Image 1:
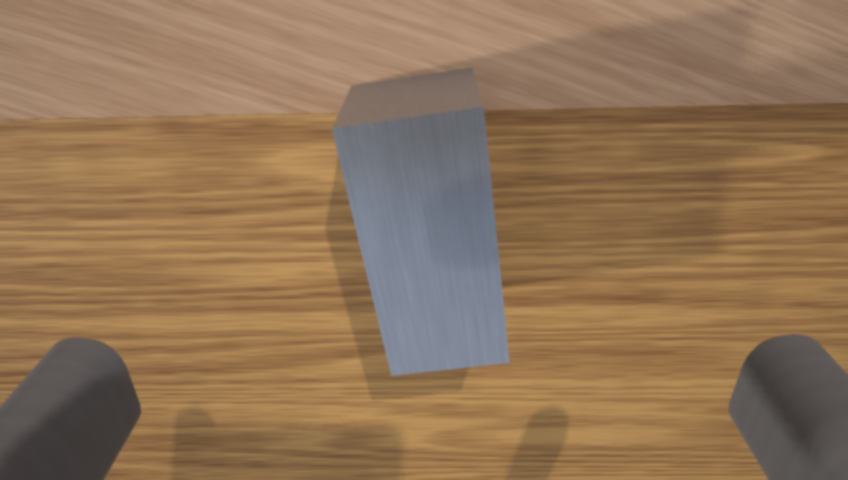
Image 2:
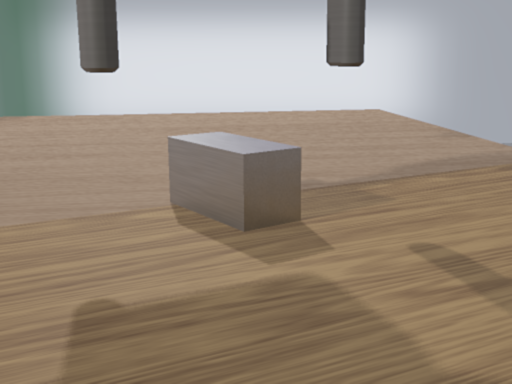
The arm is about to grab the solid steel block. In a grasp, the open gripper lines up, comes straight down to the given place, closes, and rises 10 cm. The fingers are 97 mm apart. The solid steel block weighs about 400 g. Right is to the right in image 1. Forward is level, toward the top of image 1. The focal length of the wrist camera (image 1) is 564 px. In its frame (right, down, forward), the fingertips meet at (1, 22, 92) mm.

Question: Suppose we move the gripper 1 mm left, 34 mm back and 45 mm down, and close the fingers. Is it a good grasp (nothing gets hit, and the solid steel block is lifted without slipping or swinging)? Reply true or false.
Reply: false

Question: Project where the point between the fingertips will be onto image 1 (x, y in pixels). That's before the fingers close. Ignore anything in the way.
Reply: (426, 351)

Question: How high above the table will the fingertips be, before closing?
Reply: 15 mm

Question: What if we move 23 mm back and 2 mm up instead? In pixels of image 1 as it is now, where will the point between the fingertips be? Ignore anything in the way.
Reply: (431, 478)

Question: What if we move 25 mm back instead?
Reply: (431, 477)

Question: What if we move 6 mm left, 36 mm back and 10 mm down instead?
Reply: (402, 472)

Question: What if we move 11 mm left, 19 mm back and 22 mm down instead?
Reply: (378, 369)
